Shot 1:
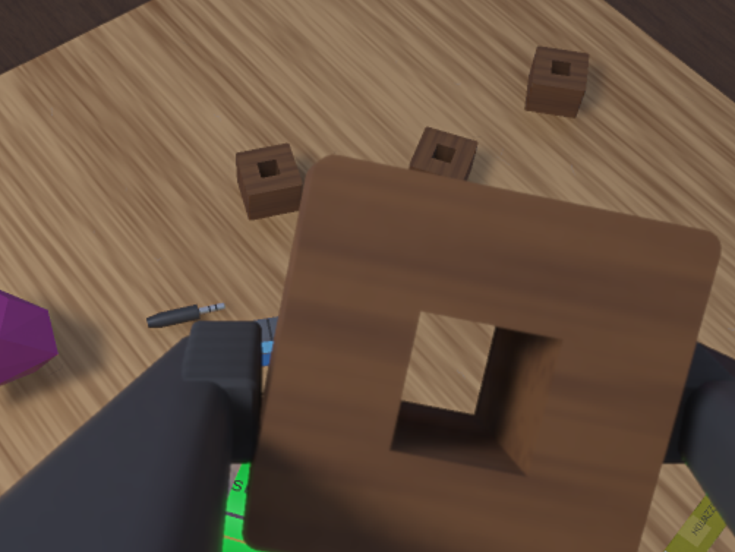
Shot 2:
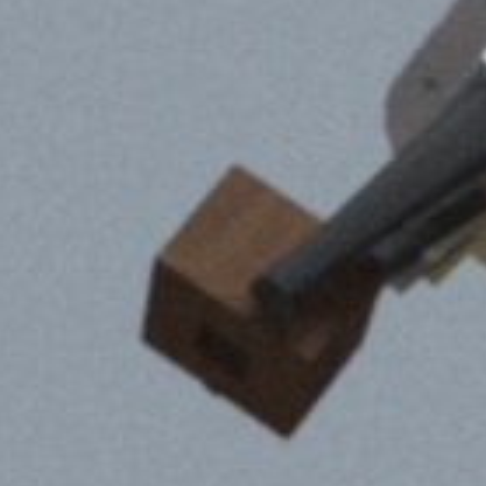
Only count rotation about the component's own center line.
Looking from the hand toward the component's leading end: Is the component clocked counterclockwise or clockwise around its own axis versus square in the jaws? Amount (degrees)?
clockwise, 11°
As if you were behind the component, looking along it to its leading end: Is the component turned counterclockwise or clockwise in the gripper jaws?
clockwise
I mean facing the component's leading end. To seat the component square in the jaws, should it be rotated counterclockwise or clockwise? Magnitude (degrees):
clockwise, 11°
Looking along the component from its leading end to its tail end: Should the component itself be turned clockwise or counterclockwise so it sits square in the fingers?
clockwise
